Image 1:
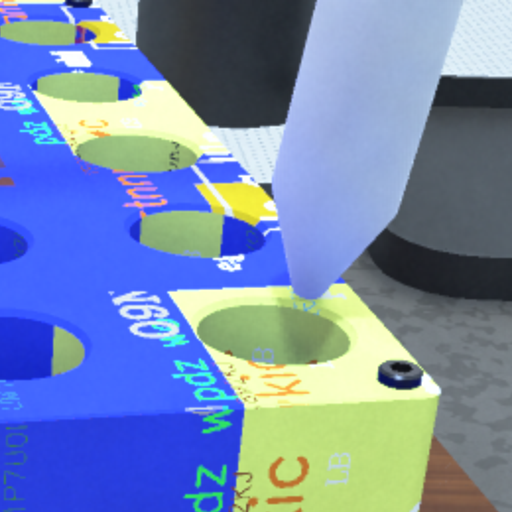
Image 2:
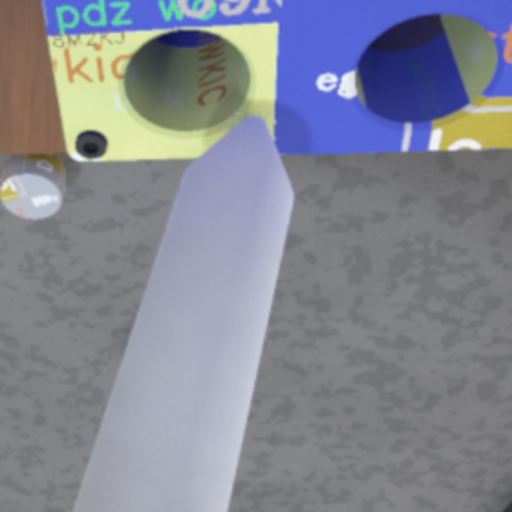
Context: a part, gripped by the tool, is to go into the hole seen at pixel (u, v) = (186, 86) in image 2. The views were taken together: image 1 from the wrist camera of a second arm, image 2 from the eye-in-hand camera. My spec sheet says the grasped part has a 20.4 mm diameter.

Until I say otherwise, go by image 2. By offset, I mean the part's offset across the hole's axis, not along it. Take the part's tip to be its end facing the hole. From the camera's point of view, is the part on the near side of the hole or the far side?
The far side.

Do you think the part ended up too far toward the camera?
No
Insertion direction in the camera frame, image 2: [0.13, -0.71, 0.70]
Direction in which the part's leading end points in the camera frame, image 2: [0.33, -0.73, 0.60]

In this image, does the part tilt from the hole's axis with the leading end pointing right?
Yes

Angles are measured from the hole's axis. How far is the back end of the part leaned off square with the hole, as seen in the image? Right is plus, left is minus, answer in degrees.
-12°
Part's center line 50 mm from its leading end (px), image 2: (199, 329)

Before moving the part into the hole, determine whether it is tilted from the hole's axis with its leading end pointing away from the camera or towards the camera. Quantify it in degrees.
Towards, 3°

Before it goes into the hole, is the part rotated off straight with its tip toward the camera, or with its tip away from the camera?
It's rotated with its tip toward the camera.
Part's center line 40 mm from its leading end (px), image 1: (370, 67)
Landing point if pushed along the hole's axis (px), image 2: (254, 123)
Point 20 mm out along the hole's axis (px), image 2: (184, 153)
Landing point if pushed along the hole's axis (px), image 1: (306, 294)
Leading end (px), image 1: (307, 290)
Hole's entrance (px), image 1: (274, 329)
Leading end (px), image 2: (254, 126)
